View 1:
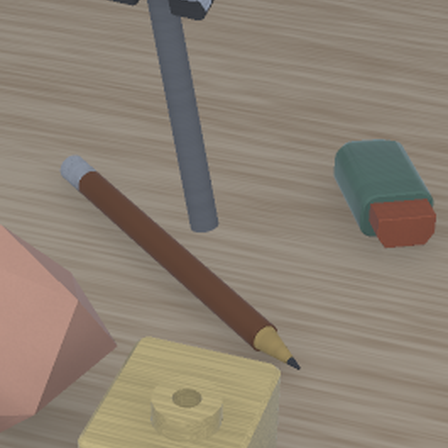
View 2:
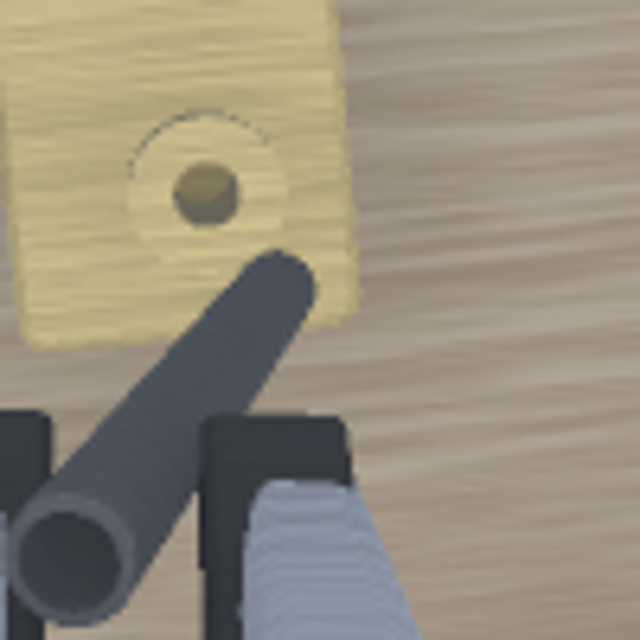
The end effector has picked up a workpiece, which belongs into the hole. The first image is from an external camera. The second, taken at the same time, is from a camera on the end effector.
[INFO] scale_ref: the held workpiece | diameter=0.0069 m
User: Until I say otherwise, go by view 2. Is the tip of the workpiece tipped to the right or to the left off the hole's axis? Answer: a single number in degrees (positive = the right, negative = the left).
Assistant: 12

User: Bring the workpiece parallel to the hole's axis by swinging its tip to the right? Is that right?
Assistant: no

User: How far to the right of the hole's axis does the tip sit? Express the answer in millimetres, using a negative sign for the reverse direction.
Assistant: 3.9

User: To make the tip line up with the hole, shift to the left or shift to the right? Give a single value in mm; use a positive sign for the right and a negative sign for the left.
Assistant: -3.9
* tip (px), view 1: [204, 225]
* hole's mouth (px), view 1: [186, 398]
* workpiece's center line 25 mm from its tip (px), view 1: [187, 132]
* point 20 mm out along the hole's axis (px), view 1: [188, 334]
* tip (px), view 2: [277, 289]
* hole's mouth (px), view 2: [207, 195]
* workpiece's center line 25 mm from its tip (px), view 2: [232, 348]
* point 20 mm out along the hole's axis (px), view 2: [214, 219]
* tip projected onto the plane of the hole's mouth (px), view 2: [241, 207]
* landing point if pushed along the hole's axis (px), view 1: [198, 405]

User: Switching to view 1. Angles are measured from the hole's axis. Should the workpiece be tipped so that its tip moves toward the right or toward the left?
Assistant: Its tip should move toward the left.

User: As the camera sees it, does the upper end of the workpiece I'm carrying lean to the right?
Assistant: No
